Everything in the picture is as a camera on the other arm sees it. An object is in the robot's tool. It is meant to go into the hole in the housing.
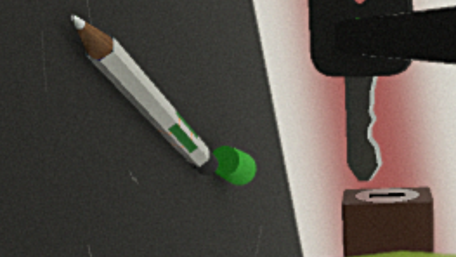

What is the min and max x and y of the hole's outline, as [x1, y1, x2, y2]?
[369, 192, 405, 197]
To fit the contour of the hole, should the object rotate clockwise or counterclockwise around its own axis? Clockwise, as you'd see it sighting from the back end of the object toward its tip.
Counterclockwise
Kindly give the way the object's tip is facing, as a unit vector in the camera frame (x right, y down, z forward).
[0.02, 0.99, 0.14]
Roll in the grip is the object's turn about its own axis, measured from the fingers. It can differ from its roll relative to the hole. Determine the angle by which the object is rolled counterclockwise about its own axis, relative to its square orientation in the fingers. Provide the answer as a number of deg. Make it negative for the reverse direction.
0
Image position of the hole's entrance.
[387, 195]
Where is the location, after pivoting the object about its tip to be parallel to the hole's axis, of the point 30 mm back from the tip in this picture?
[360, 20]
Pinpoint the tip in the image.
[365, 180]
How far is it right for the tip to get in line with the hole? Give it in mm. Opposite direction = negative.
4.0
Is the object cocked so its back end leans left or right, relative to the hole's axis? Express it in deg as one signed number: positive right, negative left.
0
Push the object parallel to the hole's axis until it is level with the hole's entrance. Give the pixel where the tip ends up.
[366, 195]
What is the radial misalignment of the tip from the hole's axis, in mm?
4.0 mm
